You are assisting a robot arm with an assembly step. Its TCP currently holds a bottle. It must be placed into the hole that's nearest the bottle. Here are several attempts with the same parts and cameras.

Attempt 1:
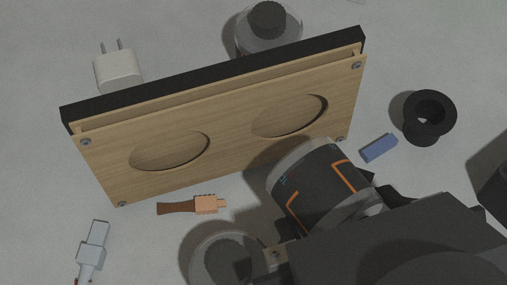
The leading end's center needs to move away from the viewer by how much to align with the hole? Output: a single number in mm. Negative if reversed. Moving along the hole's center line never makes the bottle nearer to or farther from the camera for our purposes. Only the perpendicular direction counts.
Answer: +2

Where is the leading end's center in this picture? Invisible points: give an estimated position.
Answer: [296, 162]

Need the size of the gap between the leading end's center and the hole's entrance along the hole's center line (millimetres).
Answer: 29 mm

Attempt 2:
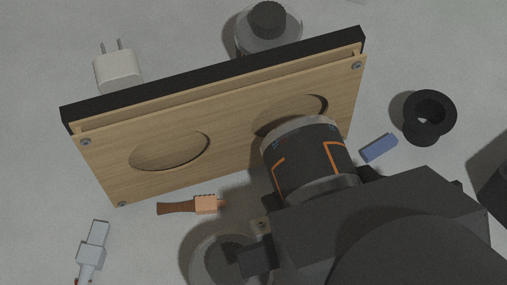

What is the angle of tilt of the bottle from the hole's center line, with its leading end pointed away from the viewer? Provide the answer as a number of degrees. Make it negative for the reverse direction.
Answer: 0

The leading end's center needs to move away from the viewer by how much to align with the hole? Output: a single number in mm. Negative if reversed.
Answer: 0

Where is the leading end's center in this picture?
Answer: [296, 135]

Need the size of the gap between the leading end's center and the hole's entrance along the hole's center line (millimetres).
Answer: 12 mm

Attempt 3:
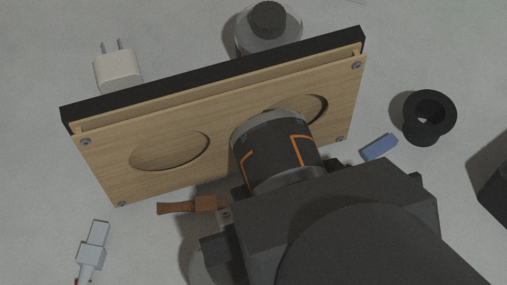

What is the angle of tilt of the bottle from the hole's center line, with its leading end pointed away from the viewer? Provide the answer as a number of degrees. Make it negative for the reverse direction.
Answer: 0

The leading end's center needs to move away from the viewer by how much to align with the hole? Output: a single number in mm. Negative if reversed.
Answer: -2

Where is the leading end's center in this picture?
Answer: [266, 128]

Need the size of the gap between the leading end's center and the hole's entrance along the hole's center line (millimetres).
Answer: 0 mm

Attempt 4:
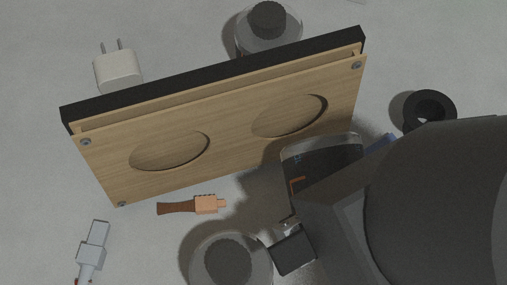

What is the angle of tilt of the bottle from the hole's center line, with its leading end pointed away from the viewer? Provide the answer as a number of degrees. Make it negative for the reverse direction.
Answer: -14

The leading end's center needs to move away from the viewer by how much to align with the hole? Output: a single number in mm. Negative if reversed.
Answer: +4

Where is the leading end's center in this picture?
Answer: [319, 142]

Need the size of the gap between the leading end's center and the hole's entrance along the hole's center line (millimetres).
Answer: 24 mm

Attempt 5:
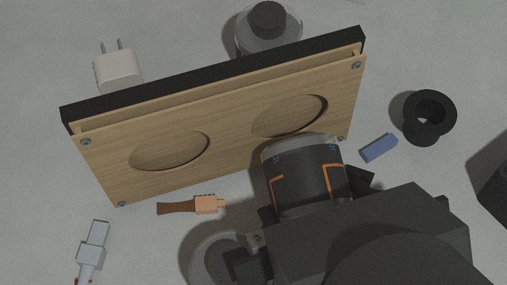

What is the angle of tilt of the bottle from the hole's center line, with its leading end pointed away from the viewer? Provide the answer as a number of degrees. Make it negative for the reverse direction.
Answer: -12

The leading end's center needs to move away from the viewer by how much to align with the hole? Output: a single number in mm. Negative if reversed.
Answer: -10

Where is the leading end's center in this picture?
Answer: [297, 144]

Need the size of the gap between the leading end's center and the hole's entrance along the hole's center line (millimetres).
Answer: 13 mm

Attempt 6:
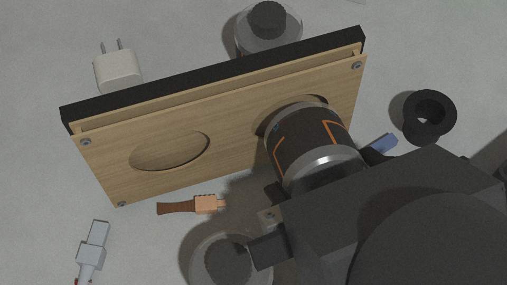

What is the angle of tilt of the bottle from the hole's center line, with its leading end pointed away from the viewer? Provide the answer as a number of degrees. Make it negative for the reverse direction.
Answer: +19

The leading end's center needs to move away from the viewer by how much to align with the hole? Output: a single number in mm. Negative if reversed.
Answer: -4

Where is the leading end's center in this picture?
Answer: [301, 130]

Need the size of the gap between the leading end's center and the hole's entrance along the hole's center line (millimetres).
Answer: 8 mm

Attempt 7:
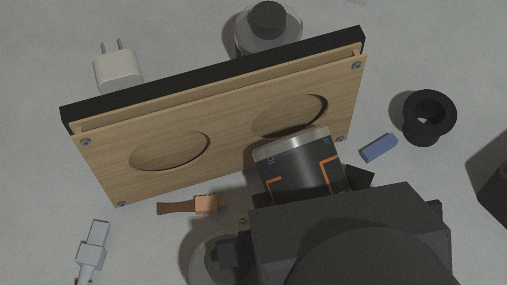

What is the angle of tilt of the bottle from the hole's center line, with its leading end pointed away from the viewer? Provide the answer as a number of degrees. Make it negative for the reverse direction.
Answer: -24

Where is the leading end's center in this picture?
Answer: [288, 136]

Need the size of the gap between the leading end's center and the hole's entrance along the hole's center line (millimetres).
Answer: 12 mm

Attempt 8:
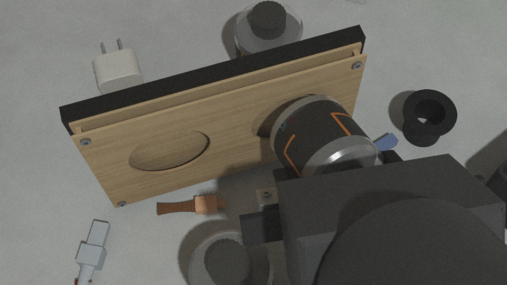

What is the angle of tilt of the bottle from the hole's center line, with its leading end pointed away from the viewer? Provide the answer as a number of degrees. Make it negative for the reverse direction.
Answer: +17

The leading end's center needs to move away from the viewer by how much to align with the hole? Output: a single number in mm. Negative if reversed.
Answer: +3

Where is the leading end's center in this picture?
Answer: [305, 126]

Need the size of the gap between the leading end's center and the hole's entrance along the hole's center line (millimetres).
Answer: 10 mm
